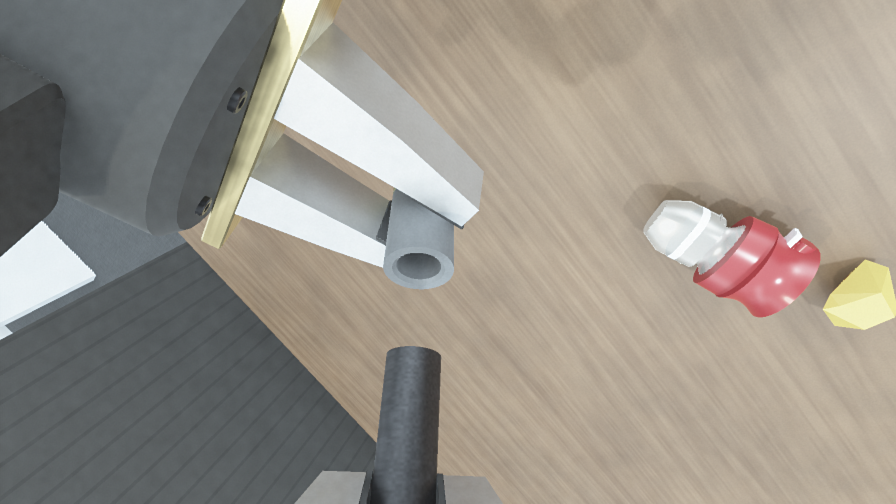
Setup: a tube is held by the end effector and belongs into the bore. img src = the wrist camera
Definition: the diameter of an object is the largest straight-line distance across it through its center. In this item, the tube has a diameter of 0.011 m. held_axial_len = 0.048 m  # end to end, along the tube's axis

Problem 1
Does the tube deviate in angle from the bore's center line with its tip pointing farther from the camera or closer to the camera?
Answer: closer

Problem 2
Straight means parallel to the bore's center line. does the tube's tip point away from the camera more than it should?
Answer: no

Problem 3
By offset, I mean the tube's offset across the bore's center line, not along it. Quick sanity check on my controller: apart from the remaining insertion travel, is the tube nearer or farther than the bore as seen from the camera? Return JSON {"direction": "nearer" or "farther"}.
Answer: {"direction": "nearer"}
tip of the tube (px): (413, 356)
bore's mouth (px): (418, 269)
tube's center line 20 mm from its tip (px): (405, 467)
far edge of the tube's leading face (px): (413, 364)
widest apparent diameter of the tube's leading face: 55 px
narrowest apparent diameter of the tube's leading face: 19 px
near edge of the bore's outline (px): (419, 255)
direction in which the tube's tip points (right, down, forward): [0.03, -0.83, 0.55]

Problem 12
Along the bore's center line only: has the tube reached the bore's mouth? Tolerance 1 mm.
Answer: no
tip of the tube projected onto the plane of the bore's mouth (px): (421, 250)
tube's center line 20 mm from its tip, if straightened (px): (406, 464)
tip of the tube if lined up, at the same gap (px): (411, 371)
